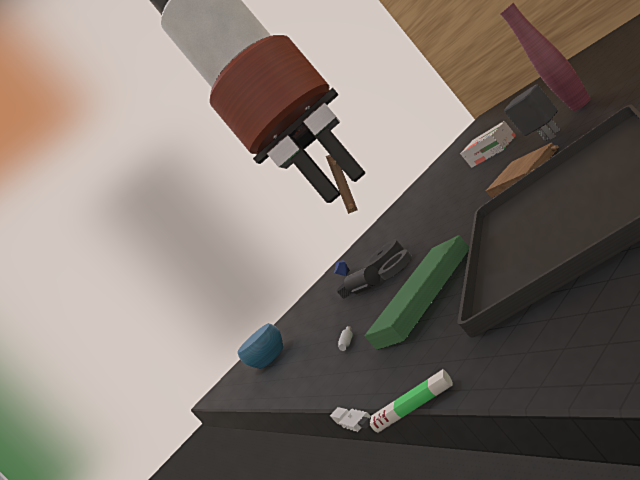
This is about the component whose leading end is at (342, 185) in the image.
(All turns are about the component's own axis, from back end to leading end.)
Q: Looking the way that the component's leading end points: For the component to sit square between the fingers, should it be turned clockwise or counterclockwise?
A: clockwise
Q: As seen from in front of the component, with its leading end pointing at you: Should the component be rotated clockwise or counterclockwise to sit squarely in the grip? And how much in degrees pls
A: counterclockwise, 19°
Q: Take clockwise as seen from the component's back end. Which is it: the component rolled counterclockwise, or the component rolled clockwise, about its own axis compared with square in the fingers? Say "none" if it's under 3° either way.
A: counterclockwise
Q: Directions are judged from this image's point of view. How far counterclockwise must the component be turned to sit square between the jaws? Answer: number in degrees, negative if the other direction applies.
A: 19
